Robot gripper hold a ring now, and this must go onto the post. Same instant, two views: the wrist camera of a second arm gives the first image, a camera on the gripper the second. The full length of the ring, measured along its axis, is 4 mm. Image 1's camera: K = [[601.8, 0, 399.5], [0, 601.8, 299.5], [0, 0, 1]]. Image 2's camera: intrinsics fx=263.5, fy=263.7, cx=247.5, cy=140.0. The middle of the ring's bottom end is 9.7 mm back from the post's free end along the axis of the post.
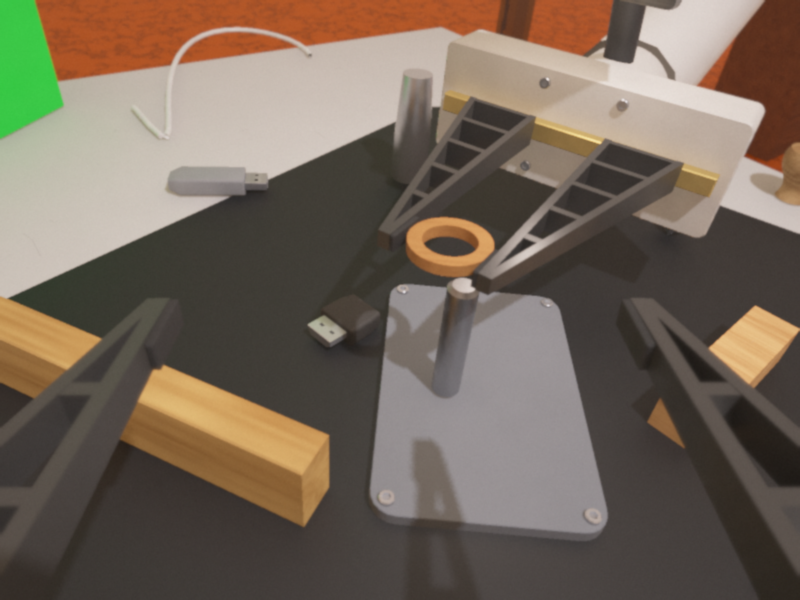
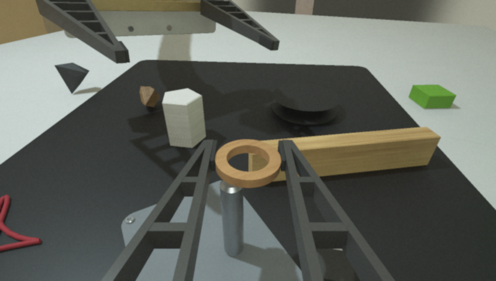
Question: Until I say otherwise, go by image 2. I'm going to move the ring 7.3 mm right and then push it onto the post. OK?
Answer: No. That move goes the wrong way. Move the ring 7.3 mm left. Then guide it straight on.
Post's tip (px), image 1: (464, 285)
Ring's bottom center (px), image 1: (448, 251)
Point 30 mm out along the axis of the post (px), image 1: (478, 204)
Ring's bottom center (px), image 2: (247, 165)
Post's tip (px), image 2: (231, 181)
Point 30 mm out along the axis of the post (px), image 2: (229, 124)
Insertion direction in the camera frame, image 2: [-0.01, 0.83, 0.56]
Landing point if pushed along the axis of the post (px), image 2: (247, 182)
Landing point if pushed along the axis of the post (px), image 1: (445, 276)

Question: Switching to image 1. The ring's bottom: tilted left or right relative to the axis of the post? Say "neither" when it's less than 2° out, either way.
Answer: neither
